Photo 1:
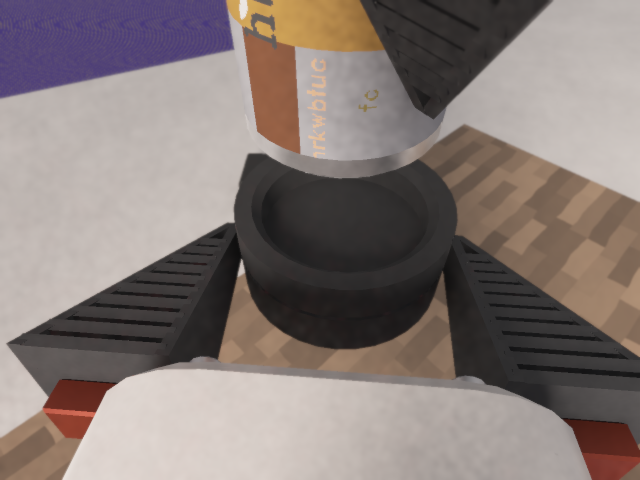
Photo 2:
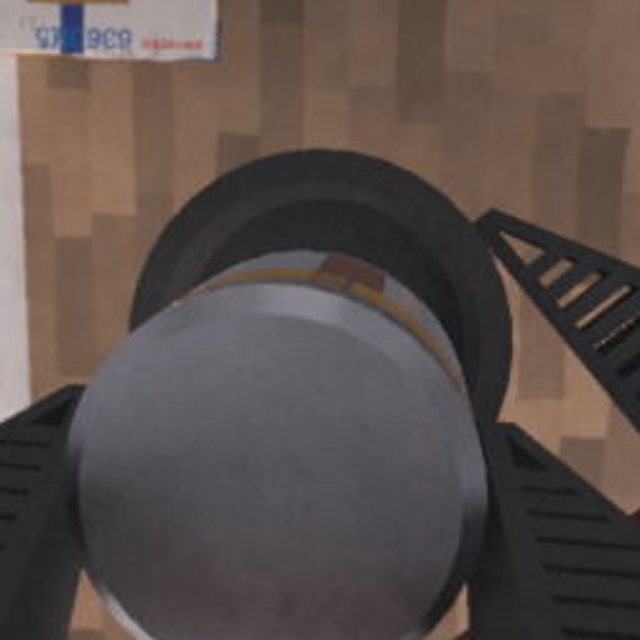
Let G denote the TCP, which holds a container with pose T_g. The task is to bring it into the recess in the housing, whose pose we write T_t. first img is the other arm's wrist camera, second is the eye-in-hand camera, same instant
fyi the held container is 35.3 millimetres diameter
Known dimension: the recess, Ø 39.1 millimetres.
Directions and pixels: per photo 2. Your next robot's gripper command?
Swing the container's tail end 2 degrees toward the top of the picture, pivoting on its leading end. Shift the container 2 mm left and 4 mm toward the top of the picture. Then push it straight in.
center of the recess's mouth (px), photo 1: (344, 200)
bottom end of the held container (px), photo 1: (343, 122)
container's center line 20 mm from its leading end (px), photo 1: (347, 7)
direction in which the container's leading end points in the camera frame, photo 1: [0.01, 0.65, 0.76]
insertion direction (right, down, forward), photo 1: [0.00, 0.69, 0.73]
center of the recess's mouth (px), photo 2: (314, 350)
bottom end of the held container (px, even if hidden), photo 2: (304, 407)
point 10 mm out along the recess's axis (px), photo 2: (305, 360)
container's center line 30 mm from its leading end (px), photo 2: (273, 486)
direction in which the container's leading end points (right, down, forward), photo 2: [0.15, -0.27, 0.95]
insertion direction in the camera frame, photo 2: [0.18, -0.23, 0.96]
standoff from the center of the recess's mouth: 23 mm
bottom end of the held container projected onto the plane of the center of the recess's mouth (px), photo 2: (325, 377)
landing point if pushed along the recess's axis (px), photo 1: (338, 211)
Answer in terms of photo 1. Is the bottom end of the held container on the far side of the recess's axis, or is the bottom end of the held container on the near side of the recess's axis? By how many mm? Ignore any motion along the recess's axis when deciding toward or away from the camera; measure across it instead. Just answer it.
near side, 4 mm
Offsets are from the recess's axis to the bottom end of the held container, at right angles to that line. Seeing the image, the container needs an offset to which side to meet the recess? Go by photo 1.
The right
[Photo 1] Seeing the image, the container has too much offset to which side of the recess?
The left
